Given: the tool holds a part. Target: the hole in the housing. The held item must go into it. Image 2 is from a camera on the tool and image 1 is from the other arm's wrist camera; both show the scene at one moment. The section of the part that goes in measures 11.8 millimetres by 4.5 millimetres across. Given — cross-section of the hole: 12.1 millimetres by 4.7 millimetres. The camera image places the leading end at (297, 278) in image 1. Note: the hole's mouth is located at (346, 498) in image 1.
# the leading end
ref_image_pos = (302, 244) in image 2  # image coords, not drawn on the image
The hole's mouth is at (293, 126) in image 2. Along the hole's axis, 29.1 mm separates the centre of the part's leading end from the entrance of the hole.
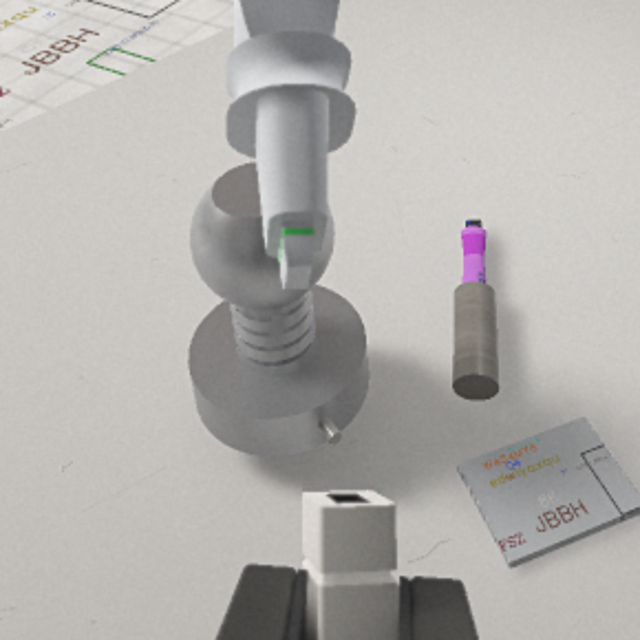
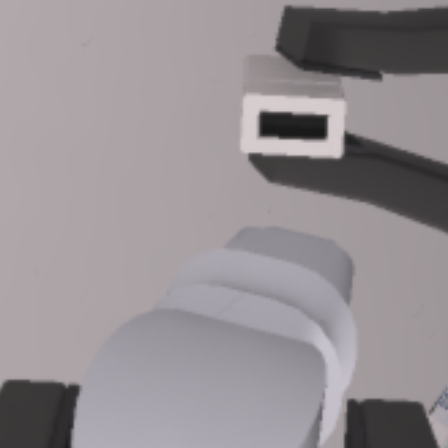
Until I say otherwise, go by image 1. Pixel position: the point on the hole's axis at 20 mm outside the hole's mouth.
(345, 343)
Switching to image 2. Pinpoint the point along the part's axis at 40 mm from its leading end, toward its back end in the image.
(226, 397)
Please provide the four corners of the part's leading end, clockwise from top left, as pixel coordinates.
(273, 225), (333, 240), (331, 262), (270, 248)
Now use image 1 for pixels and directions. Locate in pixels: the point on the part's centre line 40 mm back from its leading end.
(287, 47)
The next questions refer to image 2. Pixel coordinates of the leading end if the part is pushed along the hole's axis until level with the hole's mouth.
(296, 167)
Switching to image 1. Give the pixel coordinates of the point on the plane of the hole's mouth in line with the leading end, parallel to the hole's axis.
(295, 500)
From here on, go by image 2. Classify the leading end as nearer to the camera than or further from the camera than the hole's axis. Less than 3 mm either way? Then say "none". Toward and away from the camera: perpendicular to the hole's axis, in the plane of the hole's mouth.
Further
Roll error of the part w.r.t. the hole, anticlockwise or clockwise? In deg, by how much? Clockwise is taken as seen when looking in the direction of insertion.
Clockwise, 3 degrees
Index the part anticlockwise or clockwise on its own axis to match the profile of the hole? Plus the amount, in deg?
Anticlockwise, 3 degrees
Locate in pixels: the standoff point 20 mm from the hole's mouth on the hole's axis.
(296, 172)
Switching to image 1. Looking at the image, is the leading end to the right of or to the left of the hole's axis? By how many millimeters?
Left, 7.0 mm
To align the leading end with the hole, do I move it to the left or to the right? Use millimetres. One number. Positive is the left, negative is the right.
-7.0
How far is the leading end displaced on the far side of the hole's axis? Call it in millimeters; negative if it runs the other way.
-2.0
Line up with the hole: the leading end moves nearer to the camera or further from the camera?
Further
